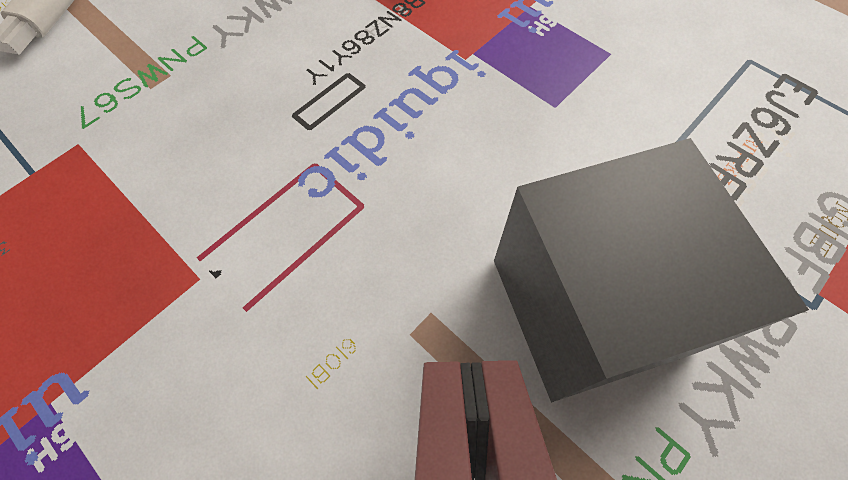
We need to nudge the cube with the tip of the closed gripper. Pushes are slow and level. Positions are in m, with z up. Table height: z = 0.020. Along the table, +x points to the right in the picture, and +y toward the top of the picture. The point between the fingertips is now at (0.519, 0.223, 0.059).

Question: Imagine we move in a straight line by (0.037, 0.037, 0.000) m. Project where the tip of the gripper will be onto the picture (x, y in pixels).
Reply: (590, 259)

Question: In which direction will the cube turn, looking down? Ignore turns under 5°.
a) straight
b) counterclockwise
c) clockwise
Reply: c
